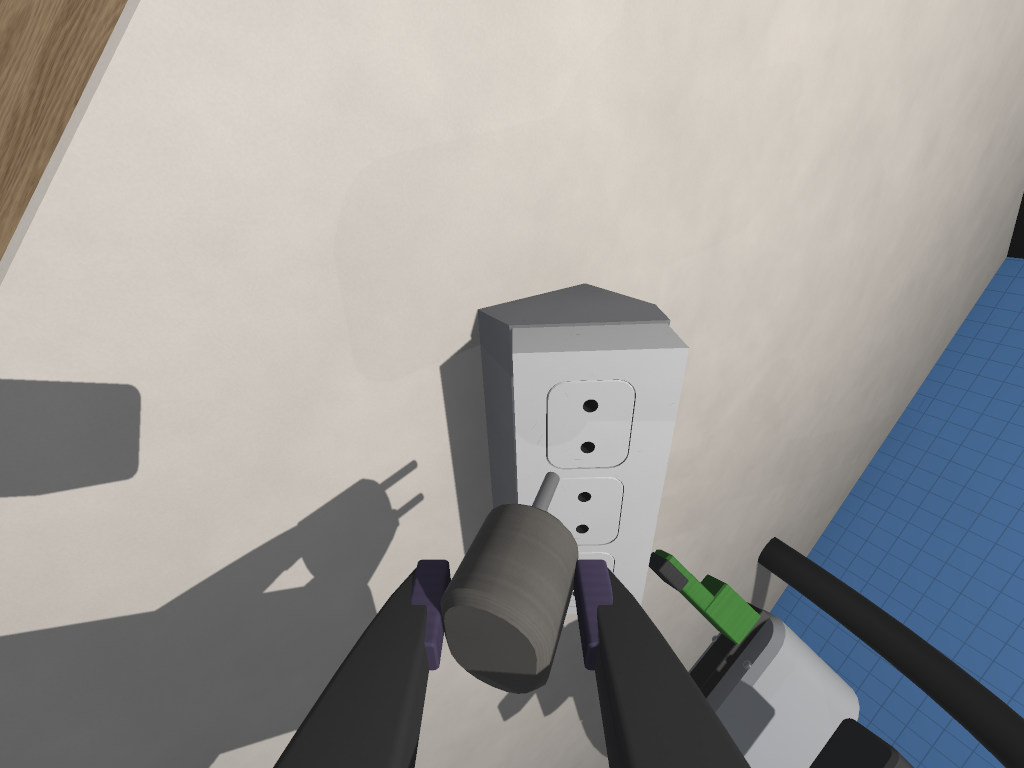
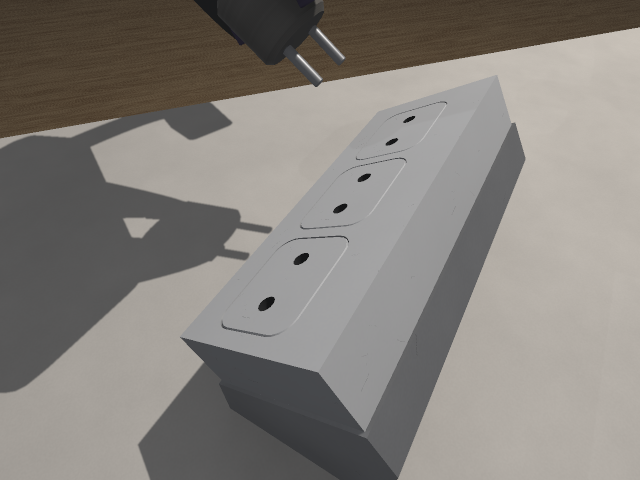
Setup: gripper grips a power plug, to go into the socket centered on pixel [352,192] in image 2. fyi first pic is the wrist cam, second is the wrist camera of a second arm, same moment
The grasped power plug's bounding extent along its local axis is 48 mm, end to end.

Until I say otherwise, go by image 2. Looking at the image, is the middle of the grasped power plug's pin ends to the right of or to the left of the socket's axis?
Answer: right

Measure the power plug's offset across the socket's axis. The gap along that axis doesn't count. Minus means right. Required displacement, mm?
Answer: 13.6 mm

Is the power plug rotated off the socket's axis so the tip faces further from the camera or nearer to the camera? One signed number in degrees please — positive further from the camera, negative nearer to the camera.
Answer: -13

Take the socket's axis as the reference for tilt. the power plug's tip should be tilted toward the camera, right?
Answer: no

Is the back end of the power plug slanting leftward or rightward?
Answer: It slants leftward.

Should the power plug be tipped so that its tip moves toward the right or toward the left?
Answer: Its tip should move toward the left.

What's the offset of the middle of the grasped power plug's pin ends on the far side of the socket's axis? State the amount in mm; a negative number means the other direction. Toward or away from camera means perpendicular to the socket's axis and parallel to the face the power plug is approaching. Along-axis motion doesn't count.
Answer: 42.7

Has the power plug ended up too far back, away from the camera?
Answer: Yes

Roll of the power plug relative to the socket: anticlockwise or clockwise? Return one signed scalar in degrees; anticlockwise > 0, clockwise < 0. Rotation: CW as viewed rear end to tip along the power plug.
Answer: -2

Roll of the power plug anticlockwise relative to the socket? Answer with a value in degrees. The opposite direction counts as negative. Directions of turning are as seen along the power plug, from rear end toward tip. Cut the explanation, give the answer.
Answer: -2

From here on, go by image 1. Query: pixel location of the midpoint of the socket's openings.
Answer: (583, 513)

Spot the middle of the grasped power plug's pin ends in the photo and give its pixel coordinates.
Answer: (551, 498)

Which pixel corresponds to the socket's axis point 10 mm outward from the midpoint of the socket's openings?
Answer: (587, 531)

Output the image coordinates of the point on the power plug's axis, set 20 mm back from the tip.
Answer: (531, 550)

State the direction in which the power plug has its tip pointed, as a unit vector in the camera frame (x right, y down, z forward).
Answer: [0.36, -0.48, 0.80]

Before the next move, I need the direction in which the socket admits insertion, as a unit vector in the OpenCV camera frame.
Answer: [0.00, -0.48, 0.88]

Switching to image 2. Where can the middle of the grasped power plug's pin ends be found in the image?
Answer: (331, 72)

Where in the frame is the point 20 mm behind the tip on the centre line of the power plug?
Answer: (296, 35)

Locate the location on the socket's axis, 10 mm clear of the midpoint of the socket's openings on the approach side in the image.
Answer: (340, 169)

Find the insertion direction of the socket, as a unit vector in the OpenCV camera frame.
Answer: [0.47, 0.75, 0.46]

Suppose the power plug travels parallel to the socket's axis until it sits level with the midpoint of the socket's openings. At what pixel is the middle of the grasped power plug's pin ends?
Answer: (365, 142)

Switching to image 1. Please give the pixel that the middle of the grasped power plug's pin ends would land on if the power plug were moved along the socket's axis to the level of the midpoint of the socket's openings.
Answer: (544, 435)
